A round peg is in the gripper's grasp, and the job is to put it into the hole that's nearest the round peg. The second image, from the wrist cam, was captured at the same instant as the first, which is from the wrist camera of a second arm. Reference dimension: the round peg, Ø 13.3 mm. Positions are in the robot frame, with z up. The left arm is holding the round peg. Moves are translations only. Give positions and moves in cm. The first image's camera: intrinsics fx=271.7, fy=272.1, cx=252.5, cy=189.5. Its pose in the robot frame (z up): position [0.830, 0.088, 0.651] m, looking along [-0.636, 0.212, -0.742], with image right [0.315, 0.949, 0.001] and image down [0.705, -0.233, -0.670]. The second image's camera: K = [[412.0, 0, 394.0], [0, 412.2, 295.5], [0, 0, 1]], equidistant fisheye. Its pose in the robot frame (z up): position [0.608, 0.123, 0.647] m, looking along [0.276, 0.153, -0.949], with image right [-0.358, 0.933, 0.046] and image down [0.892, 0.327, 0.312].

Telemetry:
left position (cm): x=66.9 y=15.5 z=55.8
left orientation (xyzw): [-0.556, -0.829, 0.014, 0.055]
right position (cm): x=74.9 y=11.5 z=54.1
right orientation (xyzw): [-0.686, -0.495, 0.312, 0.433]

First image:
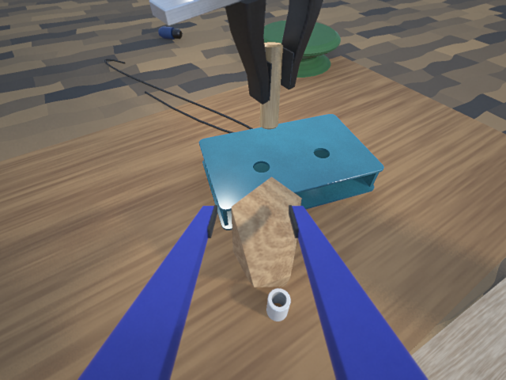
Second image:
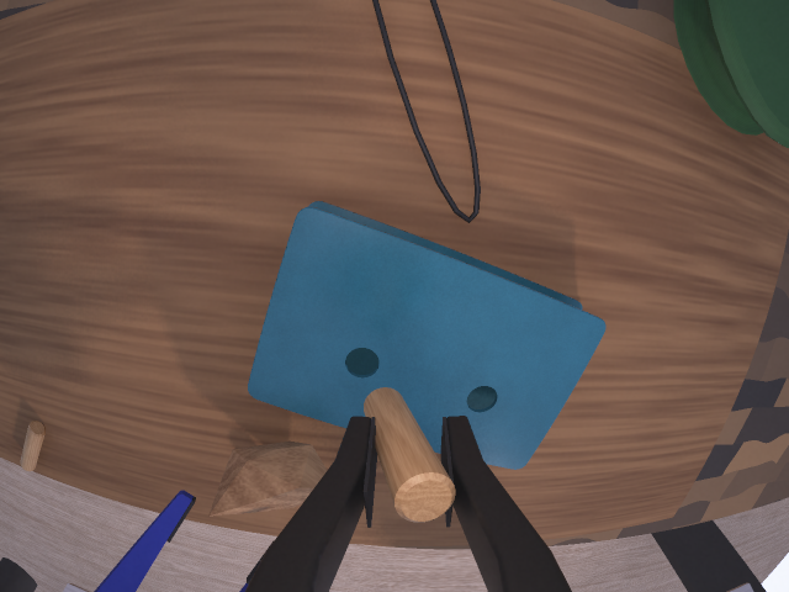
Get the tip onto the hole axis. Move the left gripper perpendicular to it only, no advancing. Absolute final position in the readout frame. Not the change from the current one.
x=67.4 y=14.9 z=55.8
